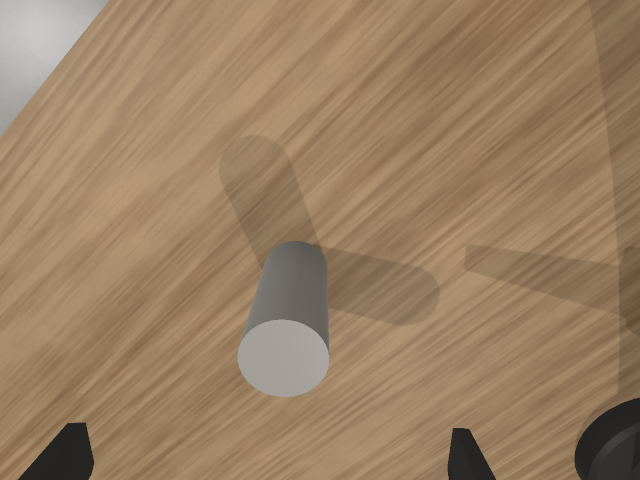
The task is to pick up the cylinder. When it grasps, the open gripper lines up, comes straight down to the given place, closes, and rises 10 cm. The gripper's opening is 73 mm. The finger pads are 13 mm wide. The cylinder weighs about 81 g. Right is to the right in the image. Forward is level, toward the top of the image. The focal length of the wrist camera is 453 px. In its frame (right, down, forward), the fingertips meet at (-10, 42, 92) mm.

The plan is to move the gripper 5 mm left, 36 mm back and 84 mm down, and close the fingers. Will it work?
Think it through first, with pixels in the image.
Open fingertips: (193, 352) and (374, 354)
Their height above the table: 82 mm
Way in: clear.
The fingers overlap it by 4 mm from their tips.
Width at the pads: 36 mm
Once gripped, the pads press on it head-on.
Weight: about 81 g
Center of mass: (290, 306), 0 mm horizontally from the middle of where it's gripped
The pads can hold that.
Answer: Yes
